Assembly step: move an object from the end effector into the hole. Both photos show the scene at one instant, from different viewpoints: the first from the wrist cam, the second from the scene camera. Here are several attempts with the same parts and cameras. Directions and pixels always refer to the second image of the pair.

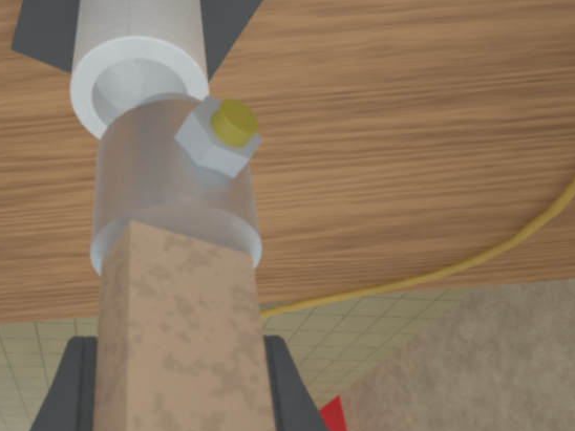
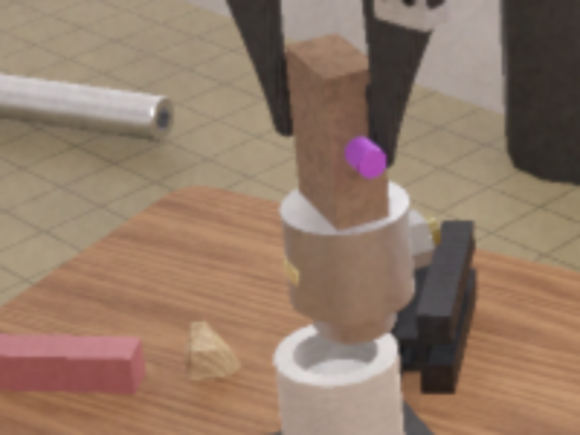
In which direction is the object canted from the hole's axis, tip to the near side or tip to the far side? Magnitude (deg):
0.0 degrees
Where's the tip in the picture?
(354, 324)
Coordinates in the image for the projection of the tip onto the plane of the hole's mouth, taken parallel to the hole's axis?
(357, 358)
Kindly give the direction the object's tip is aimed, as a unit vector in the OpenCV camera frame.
[0.05, 0.88, 0.48]

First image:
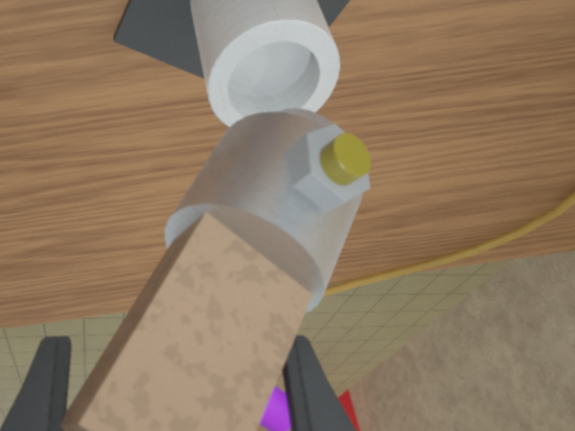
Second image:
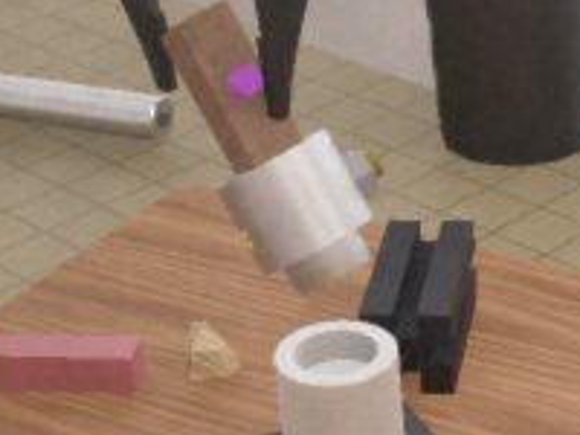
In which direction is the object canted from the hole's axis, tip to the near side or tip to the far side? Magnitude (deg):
near side, 22.7 degrees
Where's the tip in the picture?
(335, 277)
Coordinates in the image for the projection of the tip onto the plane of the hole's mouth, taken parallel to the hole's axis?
(342, 352)
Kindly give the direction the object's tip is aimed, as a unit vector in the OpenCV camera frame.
[0.48, 0.87, 0.12]

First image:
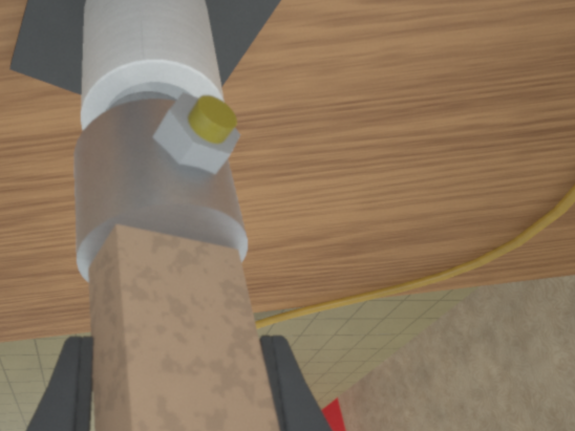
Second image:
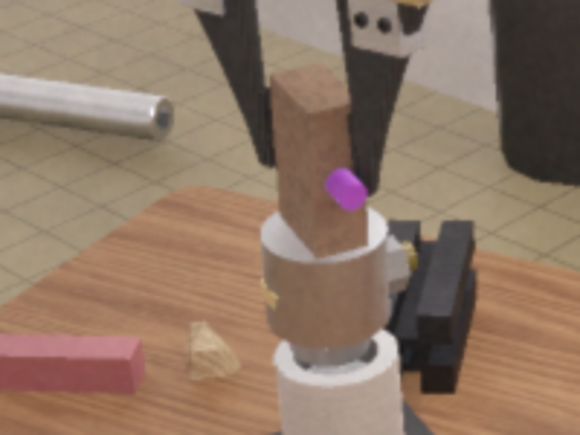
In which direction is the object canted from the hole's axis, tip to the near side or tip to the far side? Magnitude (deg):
far side, 2.0 degrees
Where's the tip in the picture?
(330, 345)
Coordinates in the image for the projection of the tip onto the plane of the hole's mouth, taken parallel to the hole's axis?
(330, 349)
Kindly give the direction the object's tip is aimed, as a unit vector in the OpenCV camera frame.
[0.02, 0.86, 0.51]

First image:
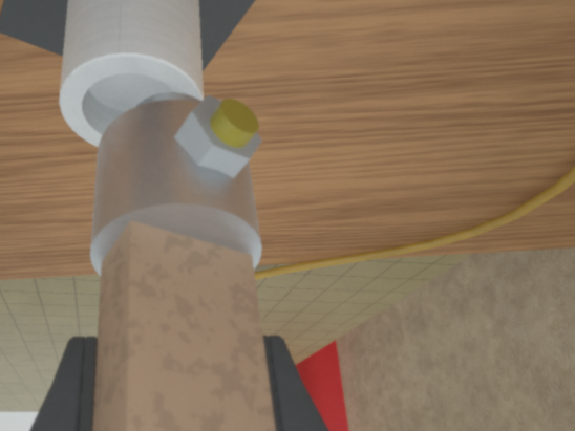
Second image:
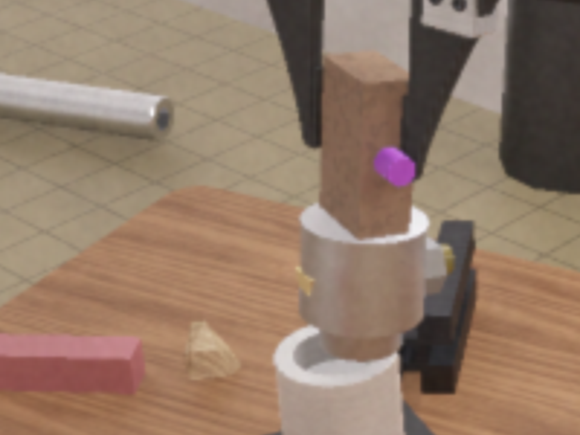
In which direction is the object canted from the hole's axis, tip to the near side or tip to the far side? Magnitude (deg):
near side, 6.0 degrees
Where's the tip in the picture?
(359, 344)
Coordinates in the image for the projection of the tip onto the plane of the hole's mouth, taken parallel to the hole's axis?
(361, 361)
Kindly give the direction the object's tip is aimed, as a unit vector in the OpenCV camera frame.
[-0.05, 0.93, 0.37]

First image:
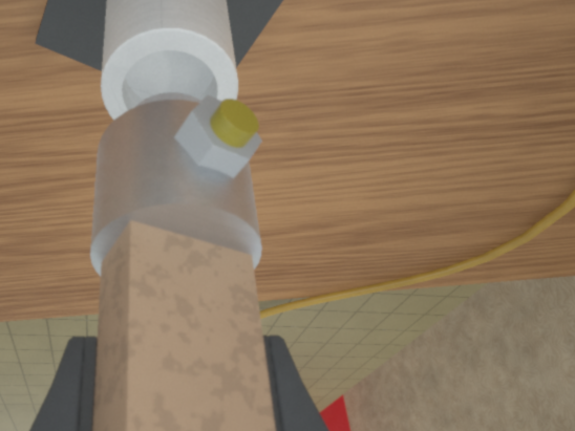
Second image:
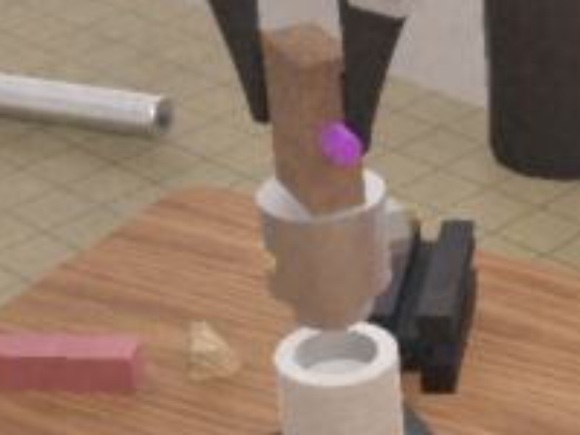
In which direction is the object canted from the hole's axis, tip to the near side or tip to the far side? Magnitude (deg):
0.0 degrees
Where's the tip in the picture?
(331, 311)
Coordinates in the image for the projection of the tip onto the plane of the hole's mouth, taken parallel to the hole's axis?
(335, 352)
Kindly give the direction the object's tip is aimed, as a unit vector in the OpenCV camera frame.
[0.05, 0.88, 0.48]

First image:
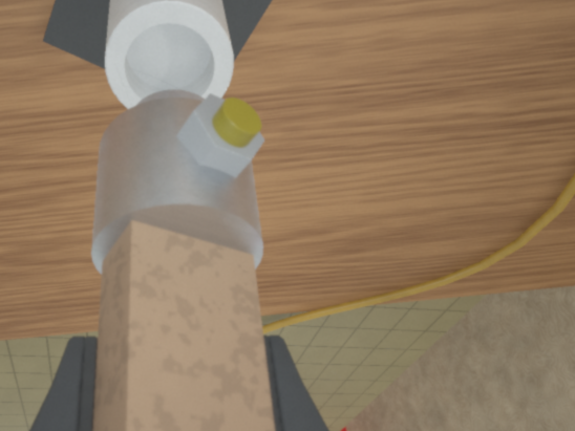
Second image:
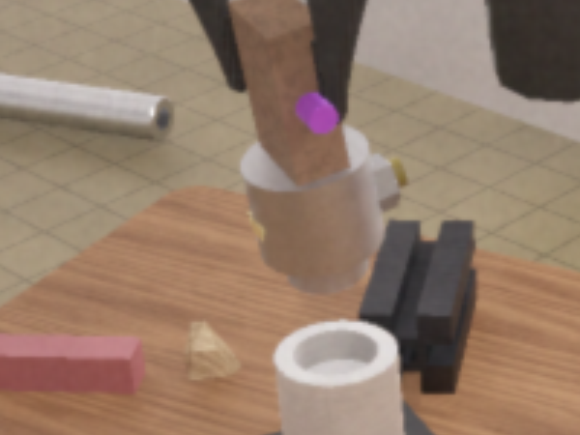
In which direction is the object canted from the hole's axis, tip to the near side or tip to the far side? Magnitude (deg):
far side, 4.7 degrees
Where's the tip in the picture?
(328, 271)
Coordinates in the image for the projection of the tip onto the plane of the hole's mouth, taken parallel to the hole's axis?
(336, 352)
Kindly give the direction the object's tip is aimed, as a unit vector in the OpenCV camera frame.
[0.14, 0.82, 0.55]
